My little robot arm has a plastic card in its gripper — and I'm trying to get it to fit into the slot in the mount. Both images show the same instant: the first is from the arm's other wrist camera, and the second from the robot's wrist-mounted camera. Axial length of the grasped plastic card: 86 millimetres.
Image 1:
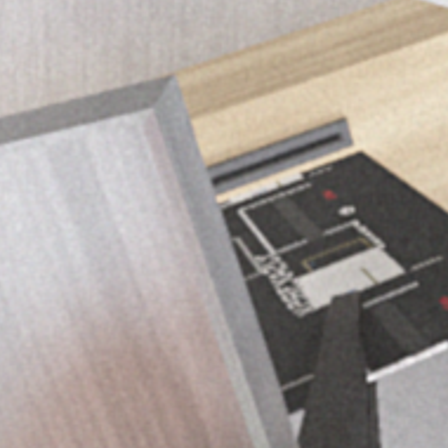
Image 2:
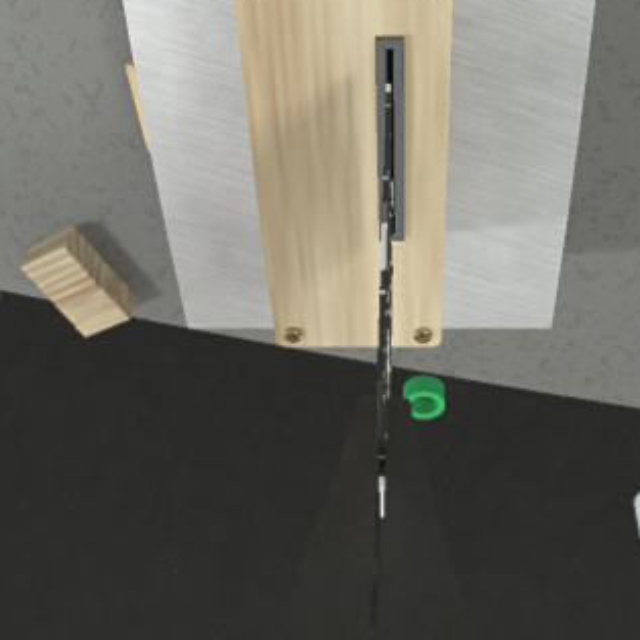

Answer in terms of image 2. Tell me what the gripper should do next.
It's lined up and straight, so slide it straight in.
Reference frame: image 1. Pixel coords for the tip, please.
[245, 194]
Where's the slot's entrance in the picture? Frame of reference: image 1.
[228, 177]
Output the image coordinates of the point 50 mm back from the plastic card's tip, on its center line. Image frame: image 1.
[315, 277]
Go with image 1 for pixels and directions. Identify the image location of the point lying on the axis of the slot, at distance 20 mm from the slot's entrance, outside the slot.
[249, 202]
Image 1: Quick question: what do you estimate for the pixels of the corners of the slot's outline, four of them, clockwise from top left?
[110, 215], [337, 133], [339, 140], [113, 222]
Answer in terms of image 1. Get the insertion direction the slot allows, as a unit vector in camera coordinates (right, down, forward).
[-0.34, -0.25, 0.90]
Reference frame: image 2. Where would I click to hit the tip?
[389, 183]
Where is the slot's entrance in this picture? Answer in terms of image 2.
[390, 148]
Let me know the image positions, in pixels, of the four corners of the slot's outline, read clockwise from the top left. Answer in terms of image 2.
[386, 52], [393, 52], [395, 233], [388, 233]
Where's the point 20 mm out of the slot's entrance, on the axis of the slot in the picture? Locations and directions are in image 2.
[389, 196]
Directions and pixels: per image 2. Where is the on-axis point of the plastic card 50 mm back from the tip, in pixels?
[386, 335]
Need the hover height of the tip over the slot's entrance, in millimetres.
14.5 mm
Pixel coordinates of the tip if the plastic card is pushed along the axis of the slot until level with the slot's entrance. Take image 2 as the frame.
[390, 150]
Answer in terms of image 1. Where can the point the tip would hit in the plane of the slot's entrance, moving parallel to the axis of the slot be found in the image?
[230, 176]
